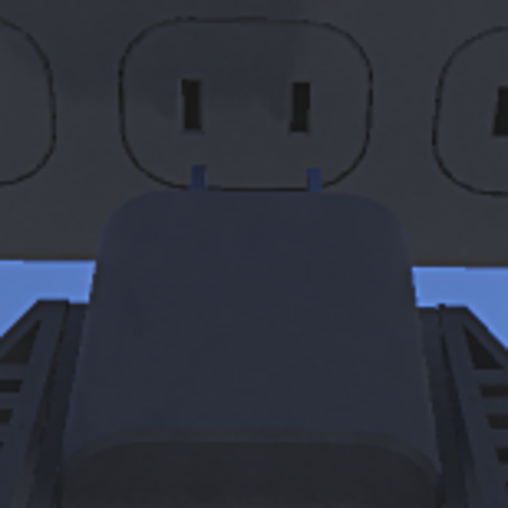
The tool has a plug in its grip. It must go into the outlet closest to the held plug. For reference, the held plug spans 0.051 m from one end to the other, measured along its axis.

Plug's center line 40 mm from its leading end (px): (251, 451)
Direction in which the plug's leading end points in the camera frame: [-0.03, -0.54, 0.84]
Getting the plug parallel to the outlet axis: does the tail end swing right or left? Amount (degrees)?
0°
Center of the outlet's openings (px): (245, 108)
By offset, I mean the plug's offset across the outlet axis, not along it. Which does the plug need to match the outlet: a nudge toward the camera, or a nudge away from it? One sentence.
It needs a nudge toward the camera.
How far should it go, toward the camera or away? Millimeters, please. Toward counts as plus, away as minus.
+4.6 mm
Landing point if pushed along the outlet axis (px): (257, 141)
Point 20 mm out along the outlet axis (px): (242, 209)
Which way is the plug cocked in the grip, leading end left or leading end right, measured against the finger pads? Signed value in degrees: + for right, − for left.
0
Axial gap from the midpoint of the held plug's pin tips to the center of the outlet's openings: 9.6 mm
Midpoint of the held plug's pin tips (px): (256, 188)
